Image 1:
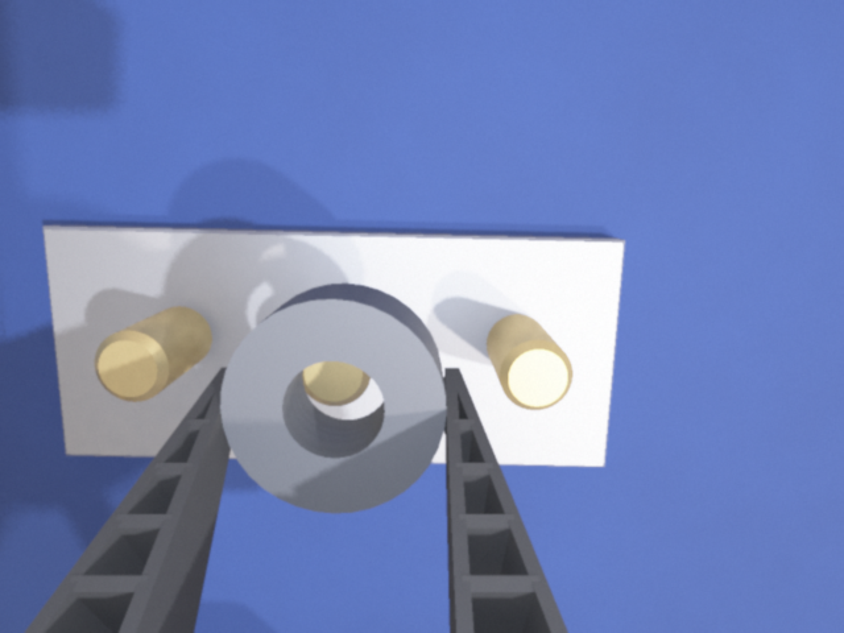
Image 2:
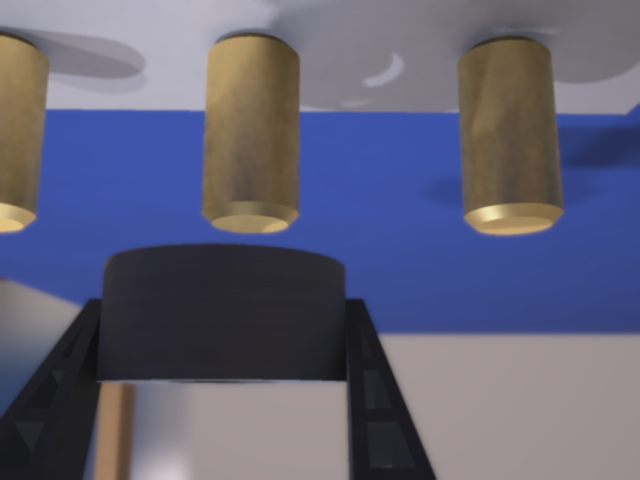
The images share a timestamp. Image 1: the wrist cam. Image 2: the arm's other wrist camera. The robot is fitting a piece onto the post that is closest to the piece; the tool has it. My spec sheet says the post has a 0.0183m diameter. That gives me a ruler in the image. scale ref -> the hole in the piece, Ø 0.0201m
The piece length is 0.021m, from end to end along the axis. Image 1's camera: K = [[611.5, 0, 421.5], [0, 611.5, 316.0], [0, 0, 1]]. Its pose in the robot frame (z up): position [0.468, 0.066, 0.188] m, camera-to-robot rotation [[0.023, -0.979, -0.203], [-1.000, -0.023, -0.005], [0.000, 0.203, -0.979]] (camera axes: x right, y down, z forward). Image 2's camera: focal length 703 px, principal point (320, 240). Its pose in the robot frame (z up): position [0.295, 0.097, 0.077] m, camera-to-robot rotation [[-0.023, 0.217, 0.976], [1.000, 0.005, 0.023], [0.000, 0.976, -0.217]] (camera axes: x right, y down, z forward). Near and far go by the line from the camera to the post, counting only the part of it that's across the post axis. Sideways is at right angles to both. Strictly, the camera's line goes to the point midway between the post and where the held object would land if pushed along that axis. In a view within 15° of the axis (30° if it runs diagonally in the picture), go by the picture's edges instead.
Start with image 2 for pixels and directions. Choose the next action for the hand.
Shift the piece 4.0 mm right and 1.9 mm toward the camera. Then push it straight on.
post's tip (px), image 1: (333, 373)
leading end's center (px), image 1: (346, 378)
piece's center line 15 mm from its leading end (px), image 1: (337, 400)
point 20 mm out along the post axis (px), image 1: (319, 401)
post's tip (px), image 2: (250, 224)
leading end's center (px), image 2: (227, 267)
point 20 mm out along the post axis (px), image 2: (247, 331)
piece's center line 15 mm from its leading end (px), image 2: (225, 348)
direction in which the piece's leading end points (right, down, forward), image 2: [0.00, -0.98, 0.22]
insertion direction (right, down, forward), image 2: [0.00, -0.98, 0.22]
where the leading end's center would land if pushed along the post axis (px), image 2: (228, 226)
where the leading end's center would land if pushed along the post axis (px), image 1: (350, 368)
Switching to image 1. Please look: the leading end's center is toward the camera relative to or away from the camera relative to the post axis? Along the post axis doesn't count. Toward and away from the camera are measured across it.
toward
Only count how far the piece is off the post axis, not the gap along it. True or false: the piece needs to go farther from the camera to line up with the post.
True
